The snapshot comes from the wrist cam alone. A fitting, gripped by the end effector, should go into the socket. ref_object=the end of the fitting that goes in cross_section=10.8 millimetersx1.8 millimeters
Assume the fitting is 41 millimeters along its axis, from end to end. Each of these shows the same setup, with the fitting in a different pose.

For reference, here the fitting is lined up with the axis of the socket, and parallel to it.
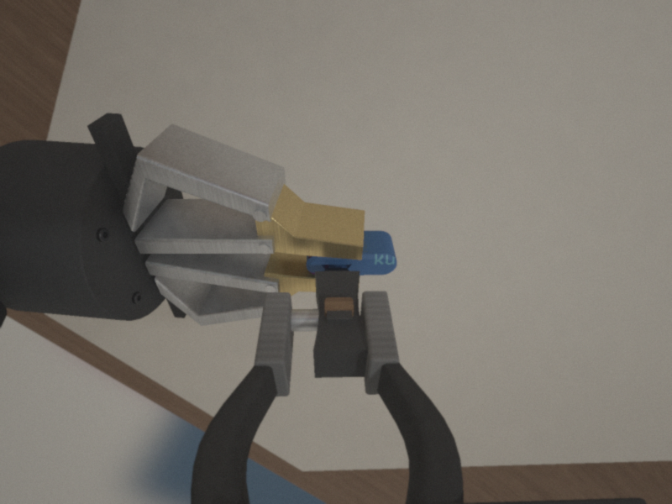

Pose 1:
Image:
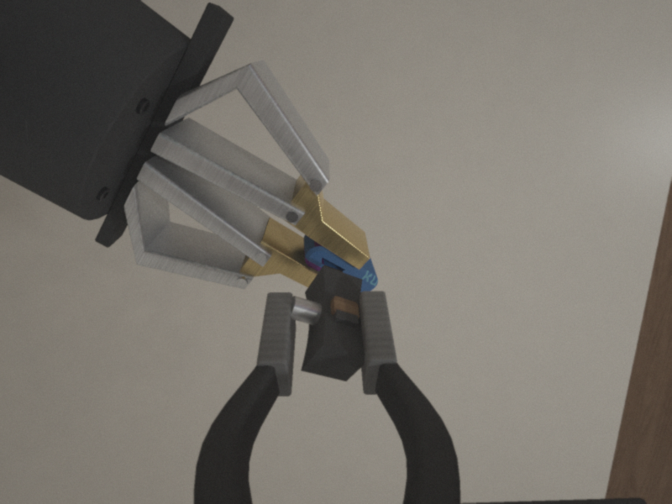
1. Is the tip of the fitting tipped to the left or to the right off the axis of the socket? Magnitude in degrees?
6° right

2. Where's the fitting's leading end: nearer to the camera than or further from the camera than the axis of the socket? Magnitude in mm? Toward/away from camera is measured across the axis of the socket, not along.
3.5 mm nearer

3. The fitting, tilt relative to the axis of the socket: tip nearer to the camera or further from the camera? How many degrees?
7° nearer

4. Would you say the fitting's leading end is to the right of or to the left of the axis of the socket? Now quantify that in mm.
0.0 mm

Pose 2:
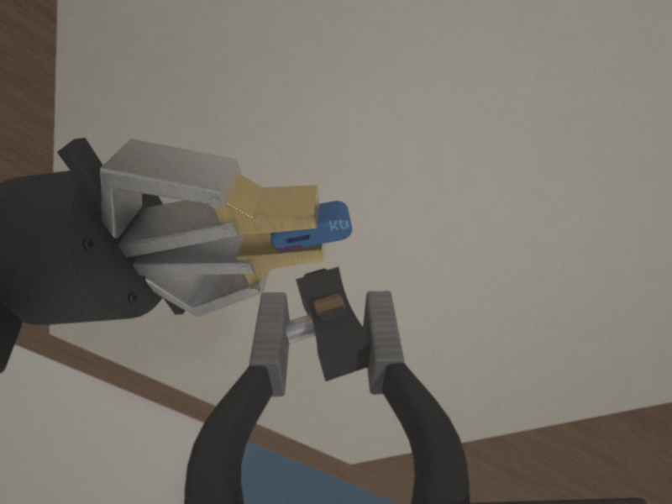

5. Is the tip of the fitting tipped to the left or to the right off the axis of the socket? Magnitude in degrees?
11° left

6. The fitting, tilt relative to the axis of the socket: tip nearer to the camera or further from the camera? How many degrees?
2° further

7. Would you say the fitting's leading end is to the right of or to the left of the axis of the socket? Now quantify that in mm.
6.5 mm right

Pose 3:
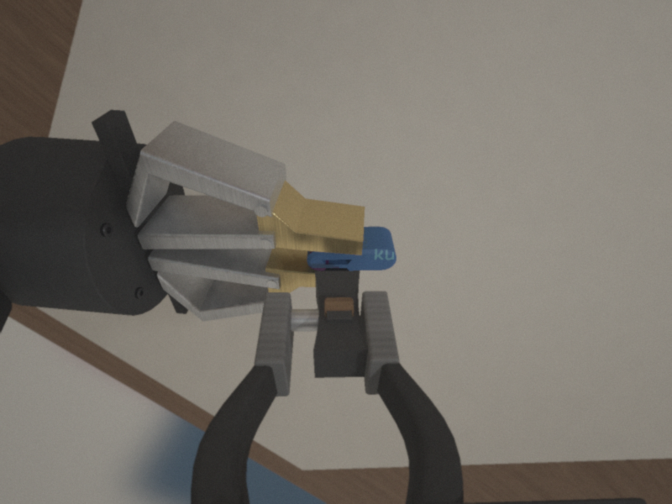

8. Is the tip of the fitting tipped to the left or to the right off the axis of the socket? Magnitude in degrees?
0°

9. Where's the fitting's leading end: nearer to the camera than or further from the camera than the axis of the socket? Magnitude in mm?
0.1 mm further

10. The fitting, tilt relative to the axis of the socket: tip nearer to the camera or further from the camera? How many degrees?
0°

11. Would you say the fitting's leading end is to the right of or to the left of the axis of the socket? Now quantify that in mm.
0.2 mm left

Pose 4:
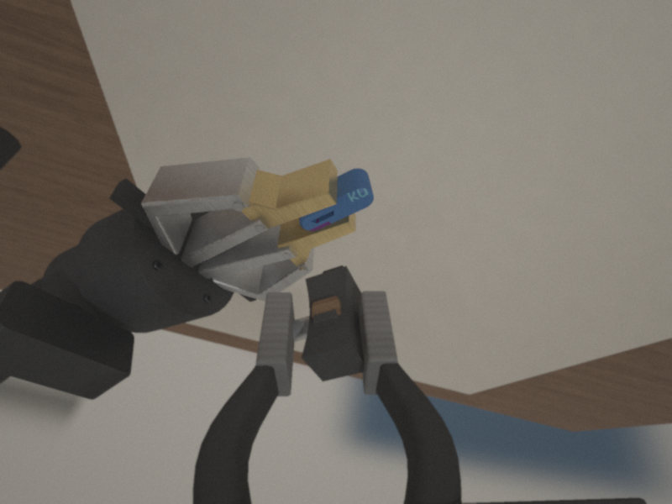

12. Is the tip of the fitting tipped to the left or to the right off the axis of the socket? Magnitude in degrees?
3° right

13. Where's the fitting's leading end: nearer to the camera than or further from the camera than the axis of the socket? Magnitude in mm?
0.3 mm further

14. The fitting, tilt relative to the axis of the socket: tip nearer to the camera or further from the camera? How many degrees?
6° further

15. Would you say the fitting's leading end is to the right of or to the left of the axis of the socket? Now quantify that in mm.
2.0 mm right

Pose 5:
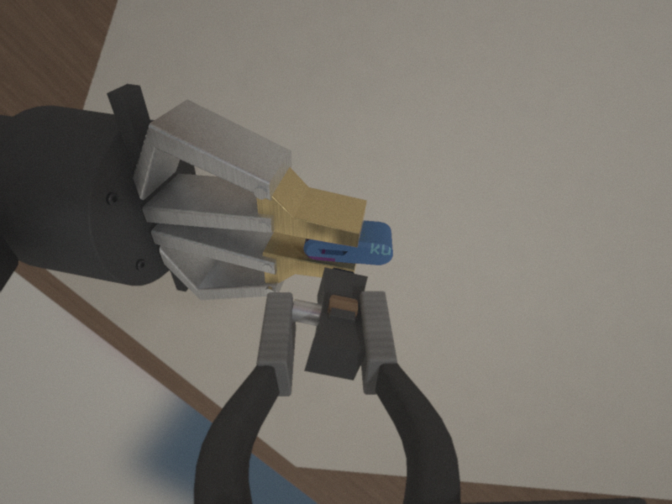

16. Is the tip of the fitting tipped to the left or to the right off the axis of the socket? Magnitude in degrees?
1° right

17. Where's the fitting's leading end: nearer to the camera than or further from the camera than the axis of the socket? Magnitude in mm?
3.4 mm further

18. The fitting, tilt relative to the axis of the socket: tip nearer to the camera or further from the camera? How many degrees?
2° further

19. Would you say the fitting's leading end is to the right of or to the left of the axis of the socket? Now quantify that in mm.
4.9 mm right

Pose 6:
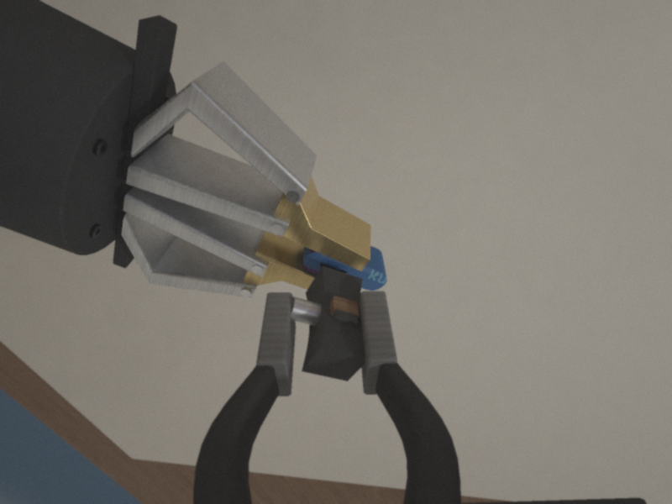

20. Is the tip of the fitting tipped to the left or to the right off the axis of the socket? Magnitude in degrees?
0°

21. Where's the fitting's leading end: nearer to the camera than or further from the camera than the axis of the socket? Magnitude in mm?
0.2 mm nearer

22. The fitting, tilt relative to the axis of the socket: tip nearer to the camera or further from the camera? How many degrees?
0°

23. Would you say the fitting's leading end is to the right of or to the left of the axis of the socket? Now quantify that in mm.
0.1 mm right

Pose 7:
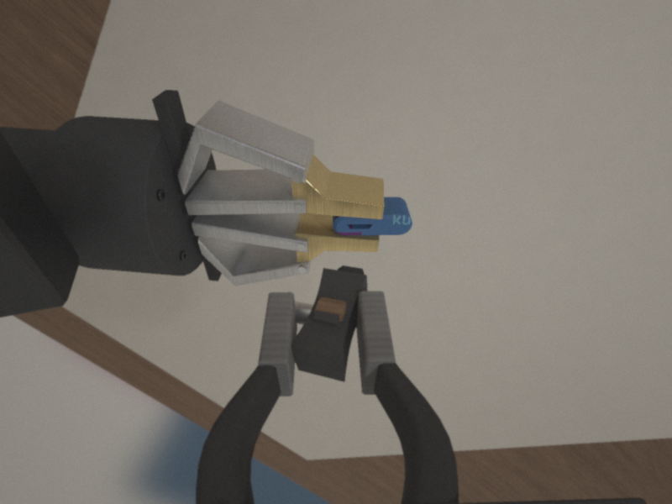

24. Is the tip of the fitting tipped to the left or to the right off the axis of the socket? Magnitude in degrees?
19° right

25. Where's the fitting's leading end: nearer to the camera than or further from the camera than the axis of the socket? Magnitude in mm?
2.7 mm nearer

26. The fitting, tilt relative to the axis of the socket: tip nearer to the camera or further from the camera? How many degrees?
3° nearer

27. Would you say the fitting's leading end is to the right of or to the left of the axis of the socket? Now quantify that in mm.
4.7 mm left
